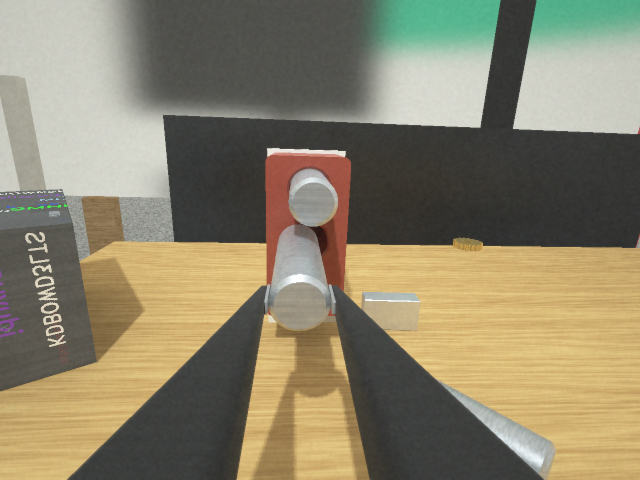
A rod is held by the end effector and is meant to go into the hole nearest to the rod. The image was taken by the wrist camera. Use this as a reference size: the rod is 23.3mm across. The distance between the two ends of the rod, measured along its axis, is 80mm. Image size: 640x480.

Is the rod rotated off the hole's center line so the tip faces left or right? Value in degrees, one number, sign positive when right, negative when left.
0
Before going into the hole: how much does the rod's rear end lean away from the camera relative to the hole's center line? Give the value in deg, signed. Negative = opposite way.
0
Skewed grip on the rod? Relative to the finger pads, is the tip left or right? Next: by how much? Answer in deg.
0°
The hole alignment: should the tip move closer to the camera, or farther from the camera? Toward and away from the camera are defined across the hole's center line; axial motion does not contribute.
Farther
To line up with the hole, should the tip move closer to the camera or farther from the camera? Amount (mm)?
Farther, 2.5 mm
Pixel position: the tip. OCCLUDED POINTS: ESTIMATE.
(298, 242)
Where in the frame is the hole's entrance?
(308, 242)
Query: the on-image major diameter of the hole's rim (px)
39 px
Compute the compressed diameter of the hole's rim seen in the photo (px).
37 px
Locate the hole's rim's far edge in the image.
(309, 260)
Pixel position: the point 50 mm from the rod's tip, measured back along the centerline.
(299, 274)
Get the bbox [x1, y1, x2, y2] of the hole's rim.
[288, 223, 327, 260]
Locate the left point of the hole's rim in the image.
(288, 243)
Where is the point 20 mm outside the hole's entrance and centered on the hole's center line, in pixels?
(309, 252)
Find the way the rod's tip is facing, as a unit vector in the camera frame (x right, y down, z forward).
[-0.07, -0.28, 0.96]
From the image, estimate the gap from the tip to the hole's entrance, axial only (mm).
7.5 mm
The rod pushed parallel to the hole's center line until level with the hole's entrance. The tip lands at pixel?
(298, 239)
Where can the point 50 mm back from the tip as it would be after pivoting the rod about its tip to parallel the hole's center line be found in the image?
(299, 274)
